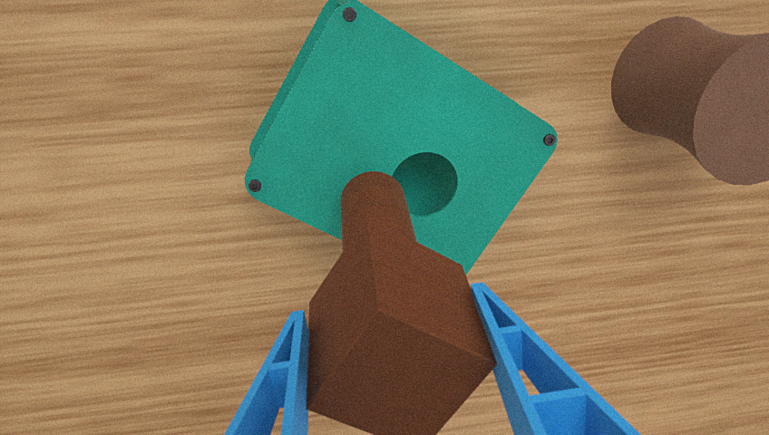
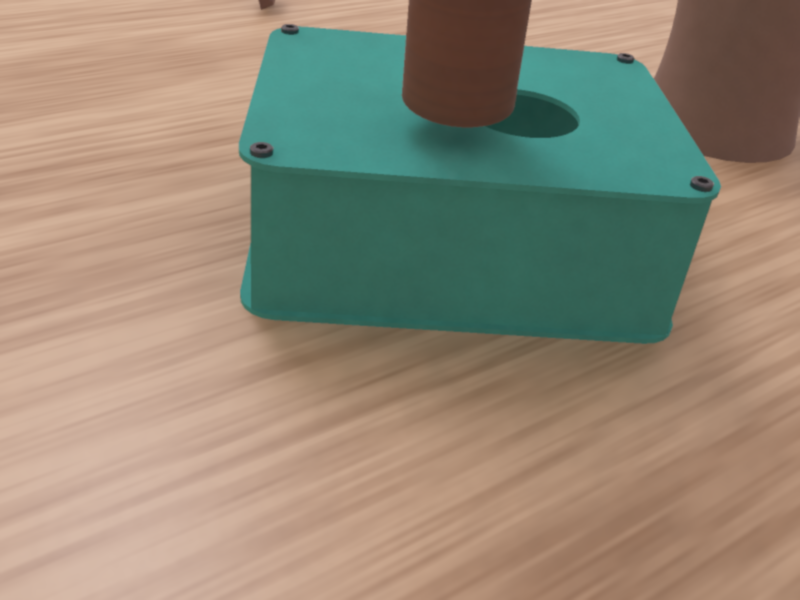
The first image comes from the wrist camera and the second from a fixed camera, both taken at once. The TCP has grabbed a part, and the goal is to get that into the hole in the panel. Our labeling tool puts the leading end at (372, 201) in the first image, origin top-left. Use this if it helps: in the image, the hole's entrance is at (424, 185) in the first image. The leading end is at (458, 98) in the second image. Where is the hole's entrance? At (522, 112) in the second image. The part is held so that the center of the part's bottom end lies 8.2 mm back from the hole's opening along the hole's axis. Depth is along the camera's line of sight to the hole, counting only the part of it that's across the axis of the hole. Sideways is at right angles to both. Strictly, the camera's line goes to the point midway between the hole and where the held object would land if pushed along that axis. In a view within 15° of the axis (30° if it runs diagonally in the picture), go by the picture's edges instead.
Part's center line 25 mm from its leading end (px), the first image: (377, 230)
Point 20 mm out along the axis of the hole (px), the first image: (435, 203)
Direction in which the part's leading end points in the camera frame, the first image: [-0.09, -0.47, 0.88]
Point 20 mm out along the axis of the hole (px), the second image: (536, 34)
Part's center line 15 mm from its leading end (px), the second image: (465, 37)
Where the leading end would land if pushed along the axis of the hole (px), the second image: (453, 130)
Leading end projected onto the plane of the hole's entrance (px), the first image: (370, 193)

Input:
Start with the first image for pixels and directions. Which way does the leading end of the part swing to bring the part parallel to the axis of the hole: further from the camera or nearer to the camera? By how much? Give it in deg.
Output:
1° further

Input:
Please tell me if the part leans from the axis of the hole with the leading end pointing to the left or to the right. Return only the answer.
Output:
Right

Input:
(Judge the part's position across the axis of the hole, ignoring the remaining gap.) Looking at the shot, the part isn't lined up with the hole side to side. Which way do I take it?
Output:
Right

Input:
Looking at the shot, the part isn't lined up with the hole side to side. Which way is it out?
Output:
Left
